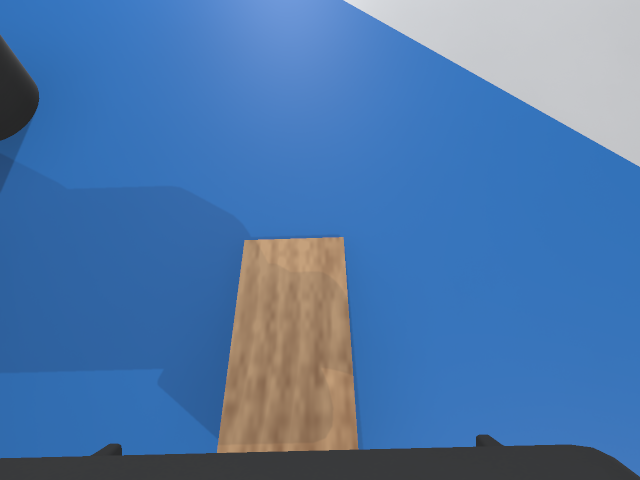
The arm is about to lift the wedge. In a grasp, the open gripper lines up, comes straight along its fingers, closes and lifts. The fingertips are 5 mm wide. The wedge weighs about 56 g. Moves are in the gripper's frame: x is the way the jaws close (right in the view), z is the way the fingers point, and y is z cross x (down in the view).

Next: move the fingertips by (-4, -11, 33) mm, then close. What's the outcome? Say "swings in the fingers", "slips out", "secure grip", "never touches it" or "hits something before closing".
secure grip

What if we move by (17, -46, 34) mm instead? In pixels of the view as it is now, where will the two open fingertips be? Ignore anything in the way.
(202, 286) and (485, 278)

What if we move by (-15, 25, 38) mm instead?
(130, 470) and (406, 463)

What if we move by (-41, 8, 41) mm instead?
(66, 426) and (337, 419)
